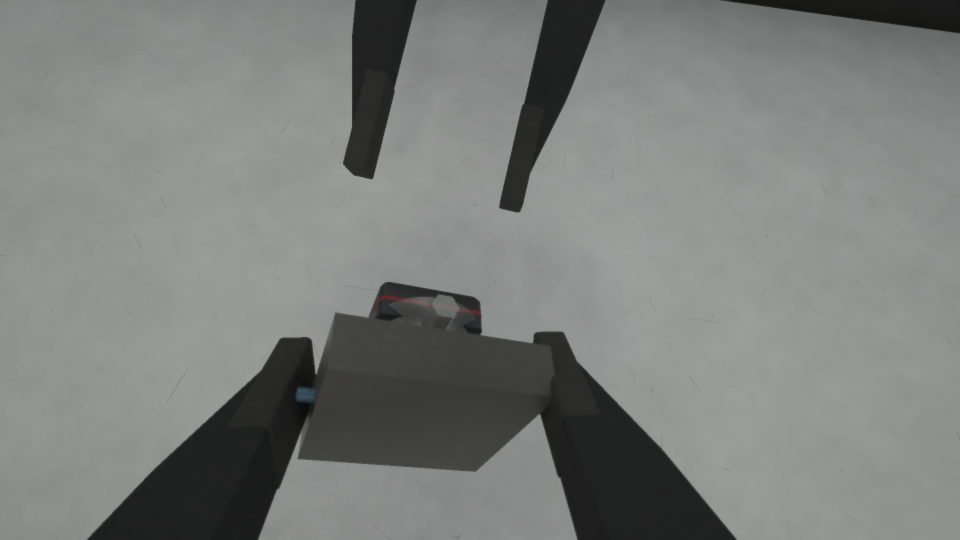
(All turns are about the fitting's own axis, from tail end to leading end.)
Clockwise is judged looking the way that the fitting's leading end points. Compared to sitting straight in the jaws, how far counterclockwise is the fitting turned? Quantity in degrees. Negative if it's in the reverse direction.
-18

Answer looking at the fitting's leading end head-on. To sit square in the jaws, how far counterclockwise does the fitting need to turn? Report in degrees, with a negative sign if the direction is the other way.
-18

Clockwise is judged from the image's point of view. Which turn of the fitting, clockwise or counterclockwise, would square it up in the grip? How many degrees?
18 degrees counterclockwise
